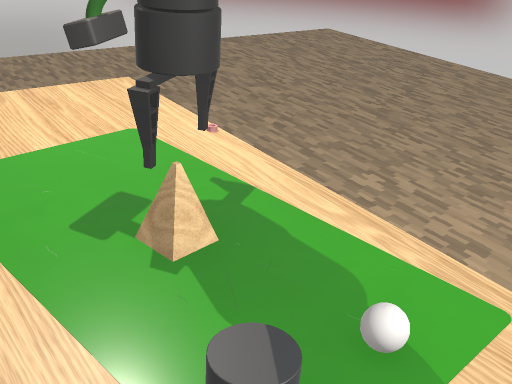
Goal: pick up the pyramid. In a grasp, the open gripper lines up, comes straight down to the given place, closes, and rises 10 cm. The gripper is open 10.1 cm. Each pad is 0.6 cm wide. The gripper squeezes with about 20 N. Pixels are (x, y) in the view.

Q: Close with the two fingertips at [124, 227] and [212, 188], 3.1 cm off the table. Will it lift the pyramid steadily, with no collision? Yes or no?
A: Yes
